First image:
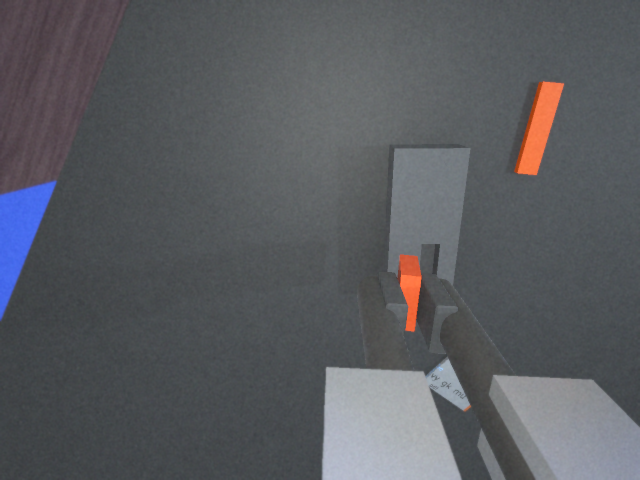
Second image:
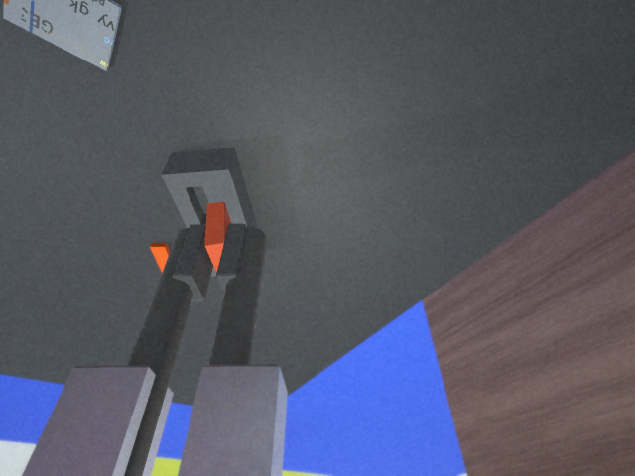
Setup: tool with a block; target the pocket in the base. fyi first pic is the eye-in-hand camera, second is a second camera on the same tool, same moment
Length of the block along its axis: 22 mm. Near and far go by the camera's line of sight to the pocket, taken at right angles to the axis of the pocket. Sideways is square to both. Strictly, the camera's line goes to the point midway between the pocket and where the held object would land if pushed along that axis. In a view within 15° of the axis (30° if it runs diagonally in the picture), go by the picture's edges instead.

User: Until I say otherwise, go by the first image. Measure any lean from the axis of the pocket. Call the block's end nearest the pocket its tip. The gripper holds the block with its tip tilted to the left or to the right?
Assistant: The tip is tilted to the right.
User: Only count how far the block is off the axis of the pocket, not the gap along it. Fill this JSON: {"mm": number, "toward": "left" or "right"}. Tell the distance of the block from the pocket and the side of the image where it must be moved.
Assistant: {"mm": 11, "toward": "right"}
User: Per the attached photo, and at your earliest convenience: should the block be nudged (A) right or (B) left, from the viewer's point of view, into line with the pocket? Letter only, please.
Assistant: A
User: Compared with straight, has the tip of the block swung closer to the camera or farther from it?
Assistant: farther
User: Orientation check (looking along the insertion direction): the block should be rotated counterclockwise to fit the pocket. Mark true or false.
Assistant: True
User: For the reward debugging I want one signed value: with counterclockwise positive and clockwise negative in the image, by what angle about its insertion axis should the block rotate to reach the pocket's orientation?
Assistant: 2°
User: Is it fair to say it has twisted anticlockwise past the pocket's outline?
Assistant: No
